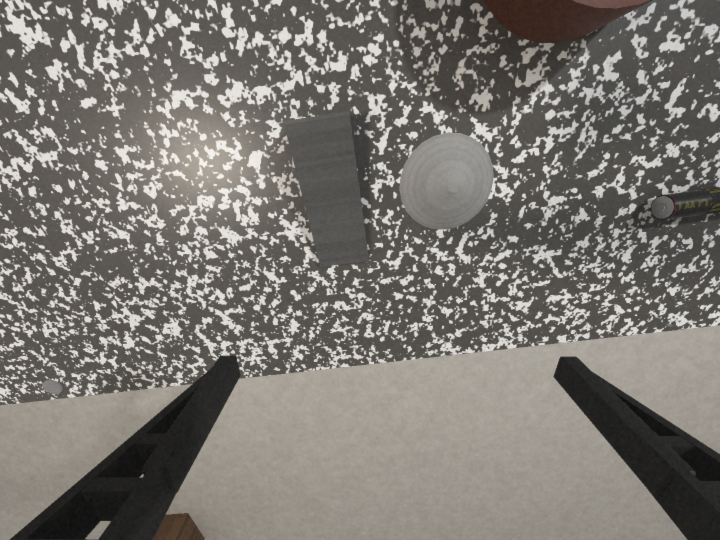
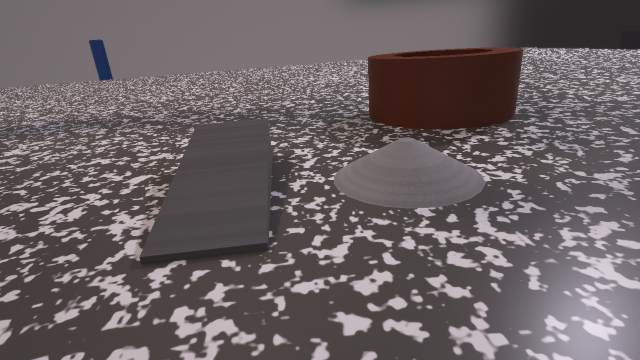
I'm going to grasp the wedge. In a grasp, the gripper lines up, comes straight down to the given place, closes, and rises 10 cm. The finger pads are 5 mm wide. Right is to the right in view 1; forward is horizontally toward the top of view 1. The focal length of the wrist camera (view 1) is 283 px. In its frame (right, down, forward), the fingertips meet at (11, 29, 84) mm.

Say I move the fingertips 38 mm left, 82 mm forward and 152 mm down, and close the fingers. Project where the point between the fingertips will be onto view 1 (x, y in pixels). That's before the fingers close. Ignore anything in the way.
(322, 113)

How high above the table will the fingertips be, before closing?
3 mm

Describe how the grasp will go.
A finger catches its edge, and pushes it aside.

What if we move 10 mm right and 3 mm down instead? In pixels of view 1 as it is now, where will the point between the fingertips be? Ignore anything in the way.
(428, 358)

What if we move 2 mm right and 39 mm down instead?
(390, 301)
